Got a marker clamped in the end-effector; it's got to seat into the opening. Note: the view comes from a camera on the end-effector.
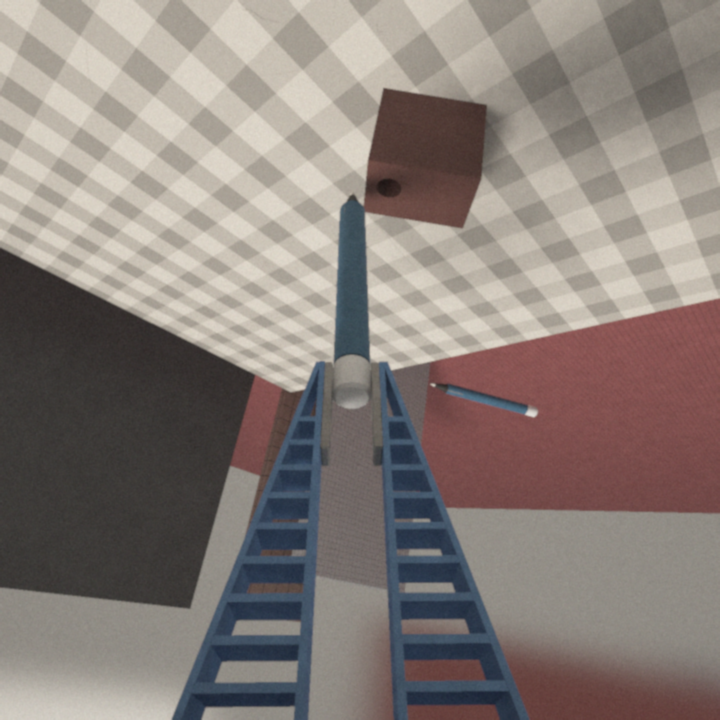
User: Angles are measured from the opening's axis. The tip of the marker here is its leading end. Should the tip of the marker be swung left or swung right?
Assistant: It should be swung right.
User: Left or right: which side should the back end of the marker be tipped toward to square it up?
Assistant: Left
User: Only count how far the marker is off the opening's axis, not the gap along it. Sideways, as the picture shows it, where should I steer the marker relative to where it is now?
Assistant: Further right
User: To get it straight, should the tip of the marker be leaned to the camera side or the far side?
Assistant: Lean it 21° to the camera side.
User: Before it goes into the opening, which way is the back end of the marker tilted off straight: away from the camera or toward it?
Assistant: The back end is tilted 21° toward the camera.
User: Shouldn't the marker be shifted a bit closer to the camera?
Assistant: Yes
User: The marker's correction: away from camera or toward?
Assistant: Toward the camera.
